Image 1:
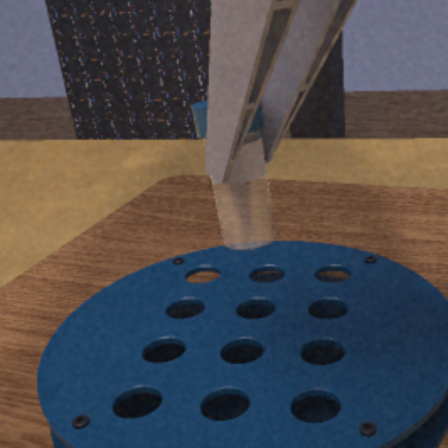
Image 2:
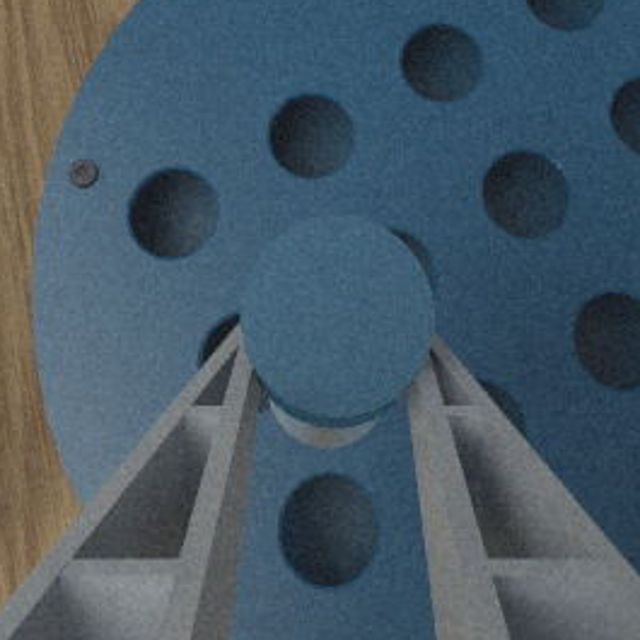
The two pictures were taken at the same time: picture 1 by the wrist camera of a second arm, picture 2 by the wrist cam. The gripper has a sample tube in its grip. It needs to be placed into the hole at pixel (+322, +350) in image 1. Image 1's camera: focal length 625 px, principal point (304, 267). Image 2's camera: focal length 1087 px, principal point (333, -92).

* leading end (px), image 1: (250, 242)
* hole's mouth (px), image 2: (480, 431)
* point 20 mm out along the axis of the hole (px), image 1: (320, 306)
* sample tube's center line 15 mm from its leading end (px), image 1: (242, 197)

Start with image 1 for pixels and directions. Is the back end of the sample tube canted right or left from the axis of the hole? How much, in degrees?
4° left

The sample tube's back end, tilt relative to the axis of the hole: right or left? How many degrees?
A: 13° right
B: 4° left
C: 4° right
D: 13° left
B
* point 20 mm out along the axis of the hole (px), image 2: (494, 430)

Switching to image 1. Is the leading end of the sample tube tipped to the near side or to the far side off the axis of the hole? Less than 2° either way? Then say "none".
near side
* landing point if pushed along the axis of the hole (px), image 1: (266, 384)
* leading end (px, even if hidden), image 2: (327, 381)

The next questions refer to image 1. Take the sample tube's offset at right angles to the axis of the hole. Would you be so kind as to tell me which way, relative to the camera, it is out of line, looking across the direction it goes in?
Toward the camera

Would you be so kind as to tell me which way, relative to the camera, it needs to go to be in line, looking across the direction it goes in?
Away from the camera
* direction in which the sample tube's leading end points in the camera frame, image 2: [-0.03, 0.53, 0.85]
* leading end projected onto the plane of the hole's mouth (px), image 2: (329, 396)
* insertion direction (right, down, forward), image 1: [0.06, 0.89, 0.46]
